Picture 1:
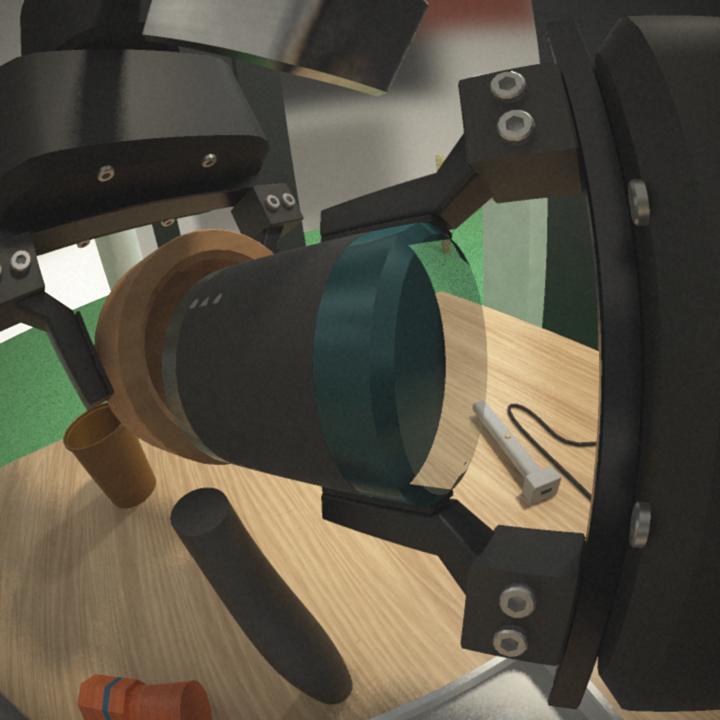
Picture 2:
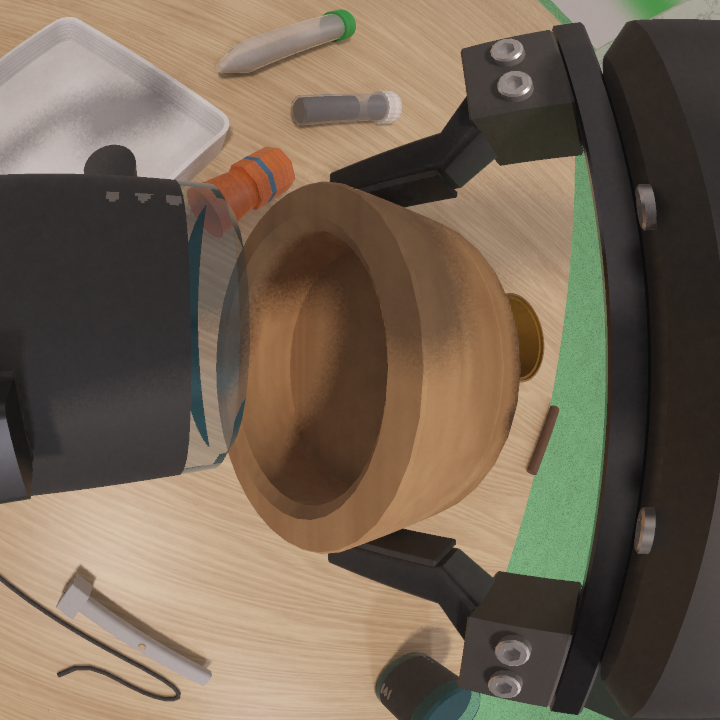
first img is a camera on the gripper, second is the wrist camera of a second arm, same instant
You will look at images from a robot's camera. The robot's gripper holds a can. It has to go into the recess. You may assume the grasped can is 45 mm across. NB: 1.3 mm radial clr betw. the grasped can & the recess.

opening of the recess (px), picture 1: (230, 345)
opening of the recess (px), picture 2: (279, 367)

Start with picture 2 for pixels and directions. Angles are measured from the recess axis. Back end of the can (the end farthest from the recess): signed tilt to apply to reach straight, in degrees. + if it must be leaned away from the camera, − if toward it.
-3.0°

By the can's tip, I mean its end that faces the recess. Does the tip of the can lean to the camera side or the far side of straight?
It leans to the camera side, by 3.0°.
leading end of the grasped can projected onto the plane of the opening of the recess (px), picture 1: (215, 366)
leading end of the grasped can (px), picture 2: (203, 326)
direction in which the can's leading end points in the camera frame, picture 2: [0.76, -0.07, 0.64]
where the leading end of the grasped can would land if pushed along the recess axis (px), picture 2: (270, 330)

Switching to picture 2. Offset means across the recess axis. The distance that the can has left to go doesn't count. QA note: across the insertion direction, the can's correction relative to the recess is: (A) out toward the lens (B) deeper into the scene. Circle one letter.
A
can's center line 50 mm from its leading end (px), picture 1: (453, 364)
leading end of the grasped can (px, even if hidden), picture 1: (242, 365)
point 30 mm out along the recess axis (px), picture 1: (308, 335)

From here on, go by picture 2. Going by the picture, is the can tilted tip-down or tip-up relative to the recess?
tip-up

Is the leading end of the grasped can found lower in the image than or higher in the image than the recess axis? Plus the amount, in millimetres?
higher, 6.3 mm

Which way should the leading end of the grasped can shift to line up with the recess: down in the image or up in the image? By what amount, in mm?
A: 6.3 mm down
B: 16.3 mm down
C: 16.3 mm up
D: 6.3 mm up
A
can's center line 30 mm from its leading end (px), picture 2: (20, 335)
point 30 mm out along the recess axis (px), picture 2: (97, 366)
